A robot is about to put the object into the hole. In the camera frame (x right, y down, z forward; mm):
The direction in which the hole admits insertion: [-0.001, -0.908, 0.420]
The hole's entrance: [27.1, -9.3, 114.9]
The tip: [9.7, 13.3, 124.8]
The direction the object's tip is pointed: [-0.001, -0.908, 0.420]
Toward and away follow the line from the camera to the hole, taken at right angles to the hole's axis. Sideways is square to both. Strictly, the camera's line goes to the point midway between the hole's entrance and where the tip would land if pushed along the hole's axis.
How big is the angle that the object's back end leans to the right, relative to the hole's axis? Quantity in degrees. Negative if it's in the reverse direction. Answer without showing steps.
0
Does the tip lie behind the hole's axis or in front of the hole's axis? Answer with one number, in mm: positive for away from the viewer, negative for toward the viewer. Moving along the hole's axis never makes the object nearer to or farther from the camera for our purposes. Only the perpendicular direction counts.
+15.3
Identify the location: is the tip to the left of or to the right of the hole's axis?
Left
